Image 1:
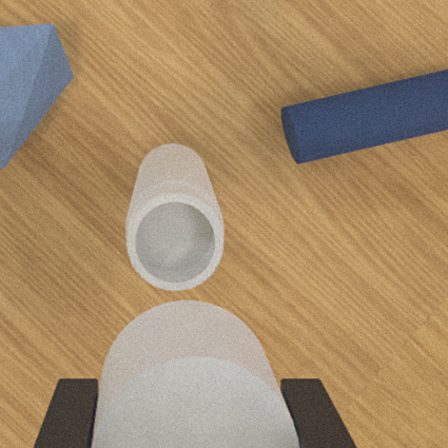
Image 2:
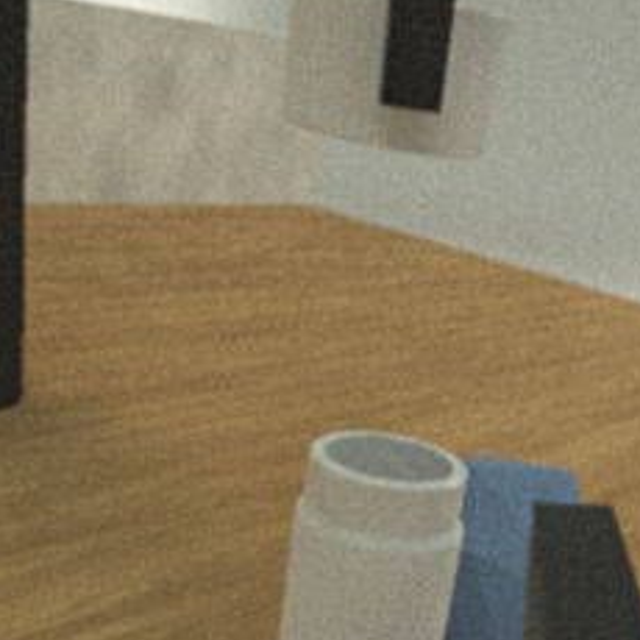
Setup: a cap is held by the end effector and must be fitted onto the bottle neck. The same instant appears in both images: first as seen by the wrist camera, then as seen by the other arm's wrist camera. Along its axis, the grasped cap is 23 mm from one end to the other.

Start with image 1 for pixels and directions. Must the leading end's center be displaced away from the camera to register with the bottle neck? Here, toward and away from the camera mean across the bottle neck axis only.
no
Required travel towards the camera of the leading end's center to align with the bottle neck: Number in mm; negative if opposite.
+10.6
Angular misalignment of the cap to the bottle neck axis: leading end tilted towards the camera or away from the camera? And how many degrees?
0.1 degrees towards
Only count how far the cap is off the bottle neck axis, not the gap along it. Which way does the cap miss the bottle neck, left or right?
right
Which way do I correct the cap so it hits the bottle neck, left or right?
left
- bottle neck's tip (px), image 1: [175, 242]
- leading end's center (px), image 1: [186, 386]
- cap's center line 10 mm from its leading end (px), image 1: [189, 416]
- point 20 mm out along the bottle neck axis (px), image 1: [176, 264]
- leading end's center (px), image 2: [384, 134]
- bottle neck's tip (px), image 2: [389, 457]
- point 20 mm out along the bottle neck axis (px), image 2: [404, 366]
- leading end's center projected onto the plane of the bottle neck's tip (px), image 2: [341, 454]
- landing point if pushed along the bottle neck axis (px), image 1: [179, 272]
